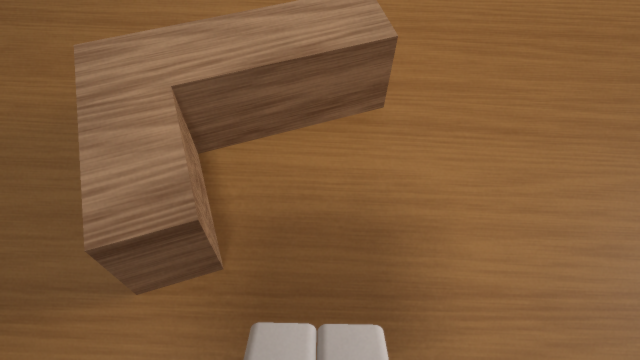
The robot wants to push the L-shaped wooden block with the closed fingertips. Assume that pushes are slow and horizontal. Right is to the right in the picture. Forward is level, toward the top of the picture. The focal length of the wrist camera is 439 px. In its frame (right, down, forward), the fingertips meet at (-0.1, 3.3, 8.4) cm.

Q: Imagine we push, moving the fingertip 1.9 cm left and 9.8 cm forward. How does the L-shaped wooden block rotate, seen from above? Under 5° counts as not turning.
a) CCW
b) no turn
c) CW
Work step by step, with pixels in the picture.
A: The push goes from (316, 353) to (255, 14).
In the picture, it goes mostly up.
The center of mass is at (219, 111).
The push's line passes right of the center of mass.
Pushing up, right of the center of mass, turns it counterclockwise.
Answer: a
